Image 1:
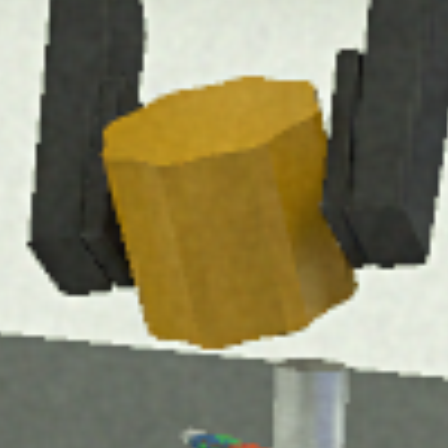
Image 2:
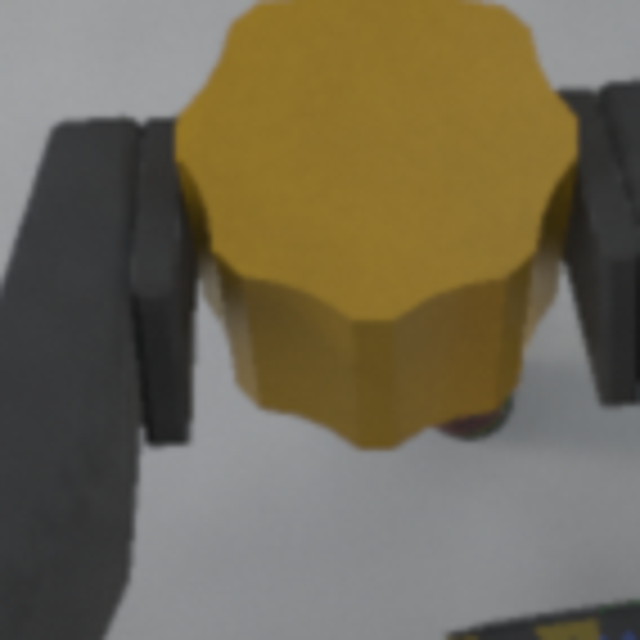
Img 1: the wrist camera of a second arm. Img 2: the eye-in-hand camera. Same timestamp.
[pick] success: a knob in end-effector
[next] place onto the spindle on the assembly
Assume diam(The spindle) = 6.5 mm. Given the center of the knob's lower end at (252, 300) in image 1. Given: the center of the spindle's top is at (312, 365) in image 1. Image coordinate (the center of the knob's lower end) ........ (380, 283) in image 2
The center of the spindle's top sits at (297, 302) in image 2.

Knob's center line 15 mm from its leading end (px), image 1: (216, 145)
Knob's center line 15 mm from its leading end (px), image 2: (378, 158)
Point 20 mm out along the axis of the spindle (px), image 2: (217, 259)
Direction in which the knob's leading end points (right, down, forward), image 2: [-0.06, 0.54, 0.84]
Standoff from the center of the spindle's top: 5.3 mm
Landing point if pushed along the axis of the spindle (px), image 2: (395, 293)
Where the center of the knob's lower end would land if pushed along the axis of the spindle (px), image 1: (249, 358)
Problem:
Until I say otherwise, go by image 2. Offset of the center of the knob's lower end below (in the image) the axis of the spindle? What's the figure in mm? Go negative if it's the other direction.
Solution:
-0.5
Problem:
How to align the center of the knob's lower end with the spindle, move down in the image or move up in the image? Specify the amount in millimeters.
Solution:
Down, 0.5 mm
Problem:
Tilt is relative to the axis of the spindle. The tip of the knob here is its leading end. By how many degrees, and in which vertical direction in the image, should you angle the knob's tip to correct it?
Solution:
18° up
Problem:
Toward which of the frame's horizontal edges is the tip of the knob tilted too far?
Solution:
Toward the bottom edge
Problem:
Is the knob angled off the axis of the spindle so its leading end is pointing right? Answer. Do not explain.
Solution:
No
